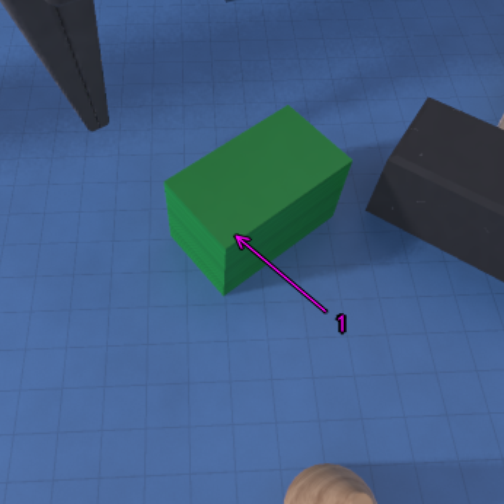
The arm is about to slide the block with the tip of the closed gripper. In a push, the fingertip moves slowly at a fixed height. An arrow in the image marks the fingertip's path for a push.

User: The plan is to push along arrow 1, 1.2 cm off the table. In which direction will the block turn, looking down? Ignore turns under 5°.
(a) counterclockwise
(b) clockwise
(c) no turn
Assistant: b
